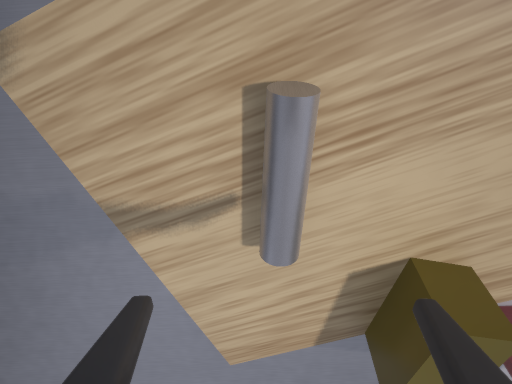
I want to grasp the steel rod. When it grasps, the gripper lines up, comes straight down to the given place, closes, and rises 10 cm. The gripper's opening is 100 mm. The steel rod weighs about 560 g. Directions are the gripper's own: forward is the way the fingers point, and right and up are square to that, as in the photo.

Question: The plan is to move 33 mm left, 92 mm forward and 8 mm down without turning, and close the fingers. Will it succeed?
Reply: No

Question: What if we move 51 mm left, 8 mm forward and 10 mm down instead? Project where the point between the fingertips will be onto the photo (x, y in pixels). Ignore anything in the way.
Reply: [159, 301]

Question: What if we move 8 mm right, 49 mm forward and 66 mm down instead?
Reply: [287, 309]

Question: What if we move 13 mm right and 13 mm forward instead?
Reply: [312, 278]
